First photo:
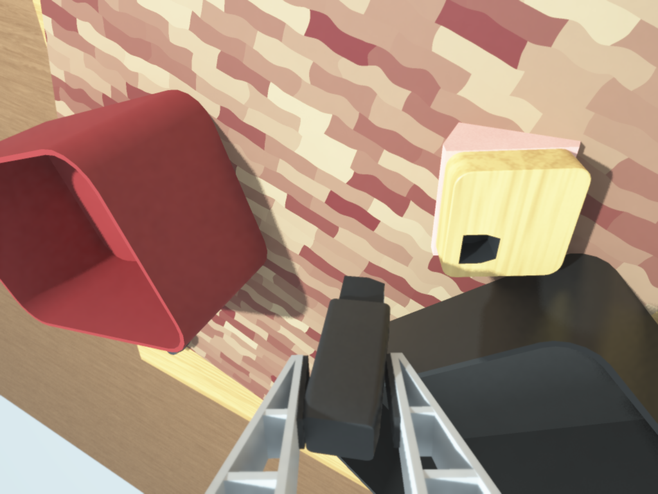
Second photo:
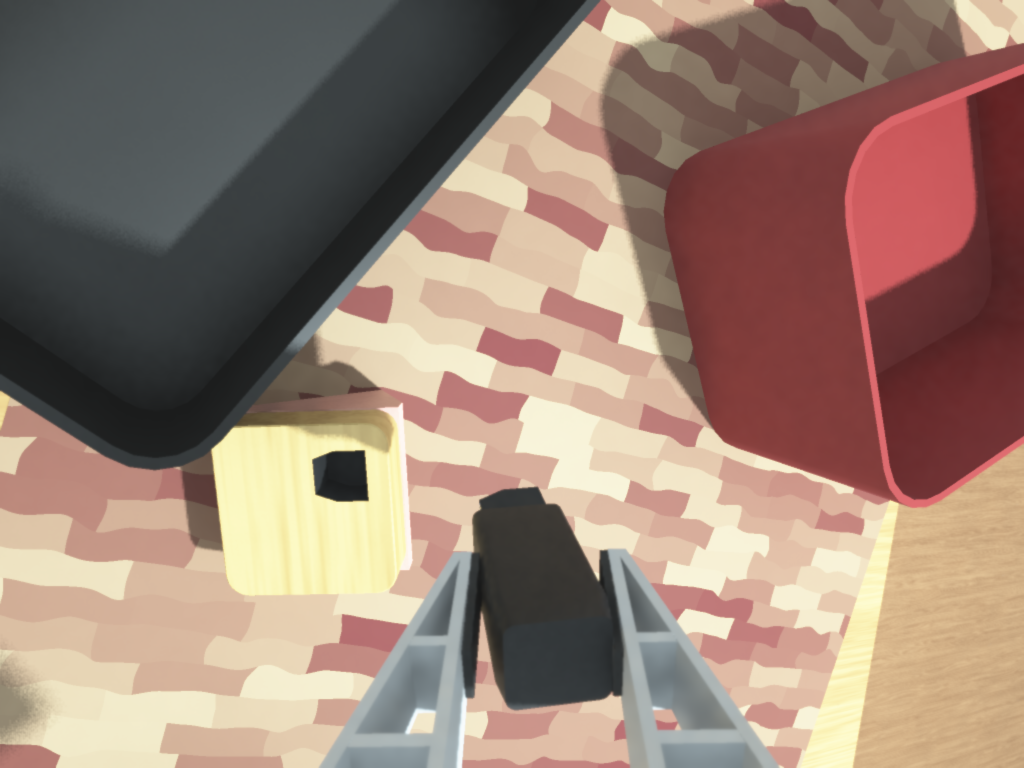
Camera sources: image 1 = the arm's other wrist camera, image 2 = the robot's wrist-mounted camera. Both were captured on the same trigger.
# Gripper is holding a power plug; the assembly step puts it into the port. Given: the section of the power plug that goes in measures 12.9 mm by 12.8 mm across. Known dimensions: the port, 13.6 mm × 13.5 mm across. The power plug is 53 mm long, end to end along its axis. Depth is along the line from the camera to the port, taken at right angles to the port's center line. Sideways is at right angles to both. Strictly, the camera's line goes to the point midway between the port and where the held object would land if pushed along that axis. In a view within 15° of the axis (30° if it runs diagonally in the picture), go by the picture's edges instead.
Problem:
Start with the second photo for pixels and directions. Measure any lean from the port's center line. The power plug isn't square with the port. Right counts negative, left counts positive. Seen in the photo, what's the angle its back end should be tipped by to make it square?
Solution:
10°
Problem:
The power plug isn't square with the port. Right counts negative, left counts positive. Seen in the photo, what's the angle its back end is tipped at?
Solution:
-10°
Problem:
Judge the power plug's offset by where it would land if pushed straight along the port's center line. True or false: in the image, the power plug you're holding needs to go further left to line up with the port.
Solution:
True
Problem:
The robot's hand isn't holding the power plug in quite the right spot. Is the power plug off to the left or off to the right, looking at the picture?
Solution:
It's off to the right.
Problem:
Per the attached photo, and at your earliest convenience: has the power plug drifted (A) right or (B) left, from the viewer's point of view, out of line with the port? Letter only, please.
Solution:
A
